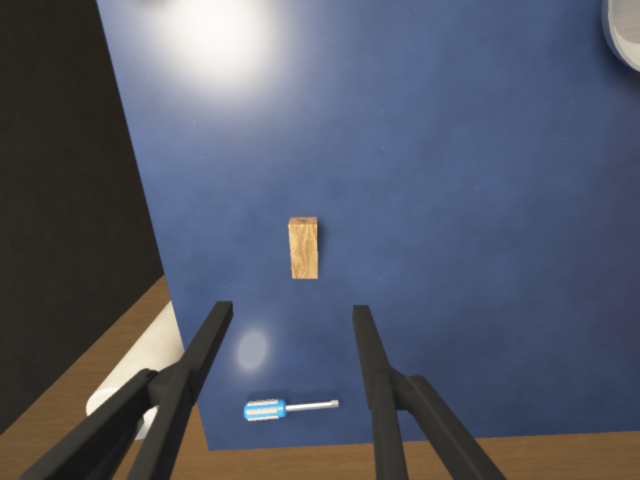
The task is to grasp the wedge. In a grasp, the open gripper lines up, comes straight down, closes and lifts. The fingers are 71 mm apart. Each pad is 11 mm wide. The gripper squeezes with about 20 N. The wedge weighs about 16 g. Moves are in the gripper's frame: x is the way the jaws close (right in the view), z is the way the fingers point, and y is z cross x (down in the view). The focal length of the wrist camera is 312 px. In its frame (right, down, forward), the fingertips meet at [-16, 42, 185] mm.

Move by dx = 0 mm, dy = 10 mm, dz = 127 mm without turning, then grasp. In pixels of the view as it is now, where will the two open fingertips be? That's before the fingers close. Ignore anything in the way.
[265, 246] and [337, 249]

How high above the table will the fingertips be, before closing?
28 mm

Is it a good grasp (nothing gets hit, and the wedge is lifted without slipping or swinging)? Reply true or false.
false

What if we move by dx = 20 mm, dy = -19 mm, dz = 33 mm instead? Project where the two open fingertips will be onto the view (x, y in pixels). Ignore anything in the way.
[273, 257] and [379, 261]

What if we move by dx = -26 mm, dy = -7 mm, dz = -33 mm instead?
[161, 332] and [308, 336]

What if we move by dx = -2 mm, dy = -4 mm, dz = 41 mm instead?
[244, 271] and [344, 274]

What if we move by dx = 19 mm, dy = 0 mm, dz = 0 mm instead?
[265, 310] and [384, 313]
